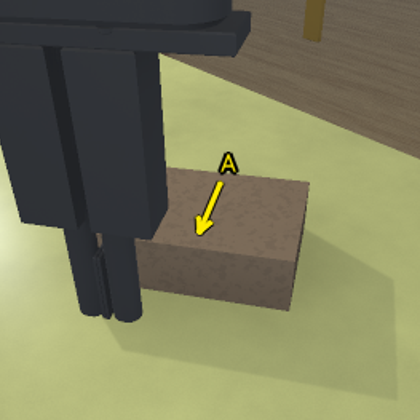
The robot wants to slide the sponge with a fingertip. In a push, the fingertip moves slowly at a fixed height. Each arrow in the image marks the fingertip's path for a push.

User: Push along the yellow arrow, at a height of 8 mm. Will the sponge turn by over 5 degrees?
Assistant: No.
